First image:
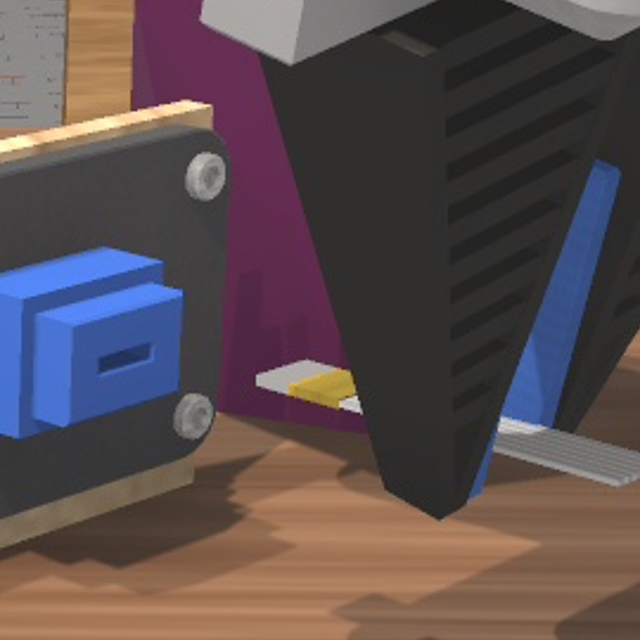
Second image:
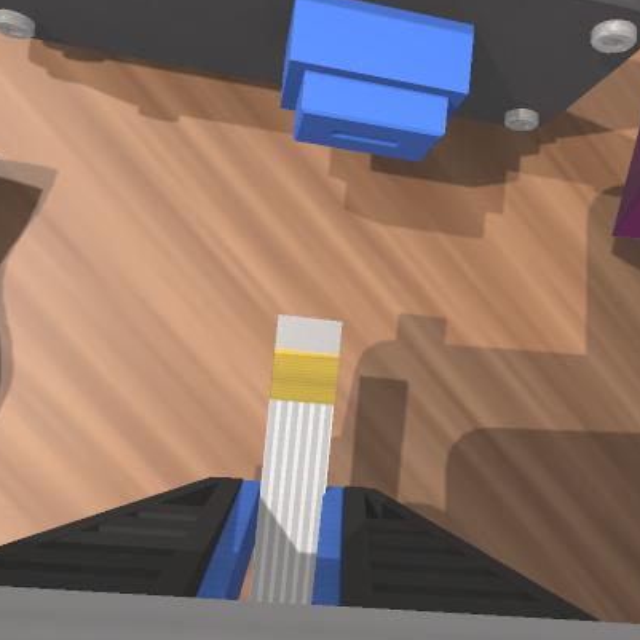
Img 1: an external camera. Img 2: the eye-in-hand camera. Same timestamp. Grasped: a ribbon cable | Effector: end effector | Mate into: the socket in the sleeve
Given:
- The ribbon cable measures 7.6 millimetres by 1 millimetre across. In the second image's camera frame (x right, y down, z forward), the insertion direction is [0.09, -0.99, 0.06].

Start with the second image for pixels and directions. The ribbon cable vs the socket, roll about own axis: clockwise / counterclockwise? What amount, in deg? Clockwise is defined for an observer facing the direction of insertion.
0°
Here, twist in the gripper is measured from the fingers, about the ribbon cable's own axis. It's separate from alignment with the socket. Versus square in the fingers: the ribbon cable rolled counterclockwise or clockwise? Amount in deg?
9° clockwise
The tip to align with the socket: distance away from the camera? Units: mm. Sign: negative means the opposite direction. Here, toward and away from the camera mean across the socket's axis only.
6
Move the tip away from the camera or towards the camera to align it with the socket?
Away
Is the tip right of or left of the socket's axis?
Left
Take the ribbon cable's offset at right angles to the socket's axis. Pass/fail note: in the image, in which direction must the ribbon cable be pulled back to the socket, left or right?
Right
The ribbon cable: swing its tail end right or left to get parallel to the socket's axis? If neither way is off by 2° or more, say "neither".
neither
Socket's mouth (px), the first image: x=126, y=359
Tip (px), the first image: x=280, y=372
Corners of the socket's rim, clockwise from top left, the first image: x=100, y=359, x=153, y=343, x=152, y=359, x=99, y=375
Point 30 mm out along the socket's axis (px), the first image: x=356, y=425
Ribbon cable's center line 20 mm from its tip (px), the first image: x=452, y=420
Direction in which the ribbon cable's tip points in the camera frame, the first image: [-0.63, -0.26, 0.74]
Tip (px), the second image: x=310, y=318
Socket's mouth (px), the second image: x=365, y=138
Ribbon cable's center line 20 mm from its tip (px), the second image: x=293, y=486
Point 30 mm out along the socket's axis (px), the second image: x=344, y=368
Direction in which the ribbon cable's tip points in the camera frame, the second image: [0.09, -0.99, 0.06]
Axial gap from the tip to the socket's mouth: 25 mm
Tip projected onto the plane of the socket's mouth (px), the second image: x=329, y=116
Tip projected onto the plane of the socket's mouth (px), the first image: x=93, y=320
